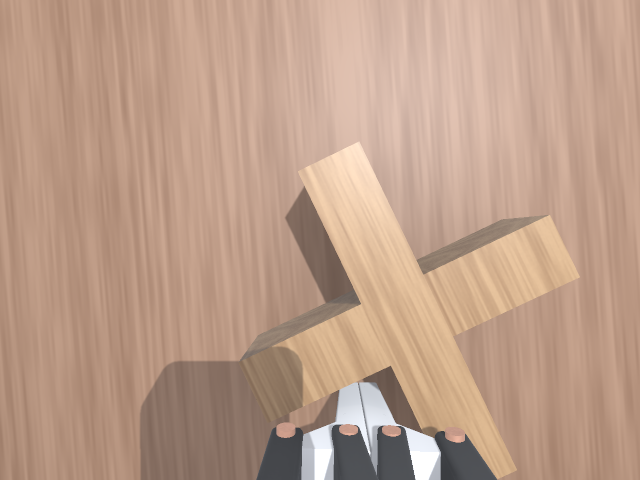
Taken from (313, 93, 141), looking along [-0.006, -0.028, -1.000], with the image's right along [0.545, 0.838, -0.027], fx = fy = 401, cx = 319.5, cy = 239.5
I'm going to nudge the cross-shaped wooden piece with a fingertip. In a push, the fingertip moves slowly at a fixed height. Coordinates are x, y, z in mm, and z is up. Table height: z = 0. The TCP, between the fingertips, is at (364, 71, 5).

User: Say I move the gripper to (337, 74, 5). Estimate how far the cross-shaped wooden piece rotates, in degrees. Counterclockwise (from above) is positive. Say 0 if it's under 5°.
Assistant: -21
